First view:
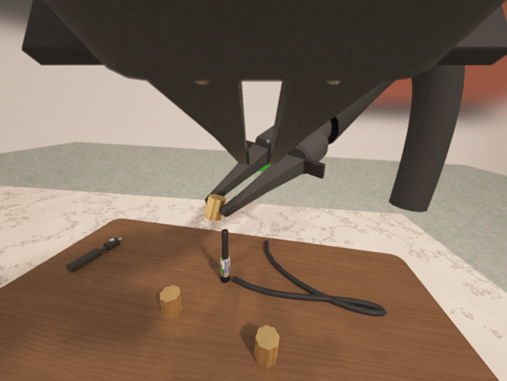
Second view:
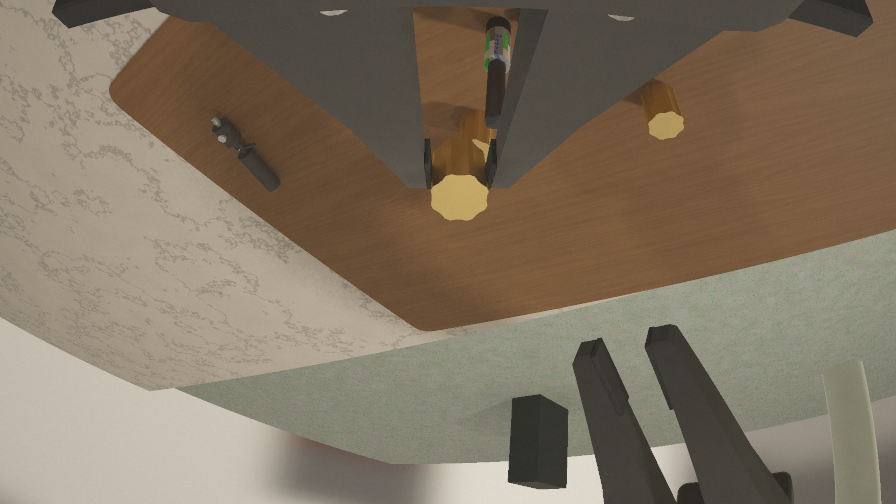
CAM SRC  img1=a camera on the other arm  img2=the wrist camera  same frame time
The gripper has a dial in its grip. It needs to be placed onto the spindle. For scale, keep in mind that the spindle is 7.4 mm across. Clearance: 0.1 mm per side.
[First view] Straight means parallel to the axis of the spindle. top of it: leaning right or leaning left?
right
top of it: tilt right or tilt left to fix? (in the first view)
left
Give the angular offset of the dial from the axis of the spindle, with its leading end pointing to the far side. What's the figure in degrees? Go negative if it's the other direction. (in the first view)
-5
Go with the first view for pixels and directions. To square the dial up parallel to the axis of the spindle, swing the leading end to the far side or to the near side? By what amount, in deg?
Far side, 5°
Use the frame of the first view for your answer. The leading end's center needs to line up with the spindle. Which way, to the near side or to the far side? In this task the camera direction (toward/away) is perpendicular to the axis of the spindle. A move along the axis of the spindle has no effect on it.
Near side
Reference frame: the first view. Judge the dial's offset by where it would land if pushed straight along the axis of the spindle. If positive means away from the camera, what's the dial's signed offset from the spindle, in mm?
+5.0 mm
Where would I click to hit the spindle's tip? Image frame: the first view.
(225, 230)
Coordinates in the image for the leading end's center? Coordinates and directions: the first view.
(212, 217)
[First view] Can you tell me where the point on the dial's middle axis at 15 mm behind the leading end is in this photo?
(216, 204)
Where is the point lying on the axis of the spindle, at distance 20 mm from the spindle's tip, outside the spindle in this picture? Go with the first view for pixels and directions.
(224, 213)
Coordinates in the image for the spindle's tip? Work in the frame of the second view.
(494, 122)
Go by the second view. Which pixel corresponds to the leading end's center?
(458, 159)
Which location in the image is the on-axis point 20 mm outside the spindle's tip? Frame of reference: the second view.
(492, 162)
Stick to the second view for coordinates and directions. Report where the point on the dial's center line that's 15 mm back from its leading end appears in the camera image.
(459, 183)
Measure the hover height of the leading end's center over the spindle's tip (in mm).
13.7 mm
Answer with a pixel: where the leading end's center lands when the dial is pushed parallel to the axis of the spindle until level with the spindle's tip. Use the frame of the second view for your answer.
(461, 133)
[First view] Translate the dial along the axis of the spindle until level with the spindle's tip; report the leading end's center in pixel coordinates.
(213, 228)
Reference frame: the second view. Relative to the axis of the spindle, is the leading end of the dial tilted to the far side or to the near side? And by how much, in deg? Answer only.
Far side, 15°
